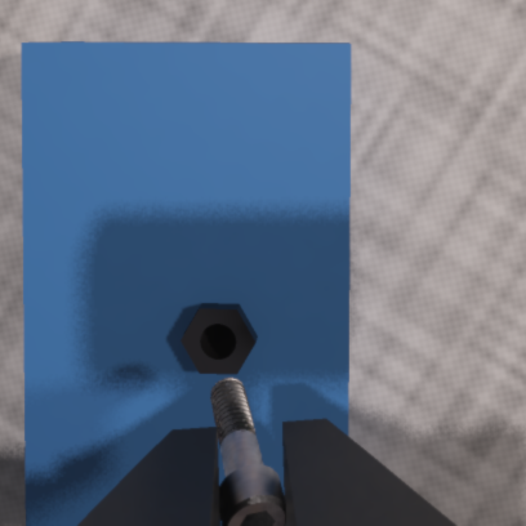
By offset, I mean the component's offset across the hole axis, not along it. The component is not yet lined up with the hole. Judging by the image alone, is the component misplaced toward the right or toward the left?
Toward the right
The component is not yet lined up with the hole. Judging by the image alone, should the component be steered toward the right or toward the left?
Toward the left
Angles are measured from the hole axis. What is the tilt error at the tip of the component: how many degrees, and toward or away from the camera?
10° toward the camera
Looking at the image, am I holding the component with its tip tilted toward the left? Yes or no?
Yes
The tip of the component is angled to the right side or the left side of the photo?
It is angled to the left side.
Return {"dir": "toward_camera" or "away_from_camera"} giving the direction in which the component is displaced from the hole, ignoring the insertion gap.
{"dir": "away_from_camera"}
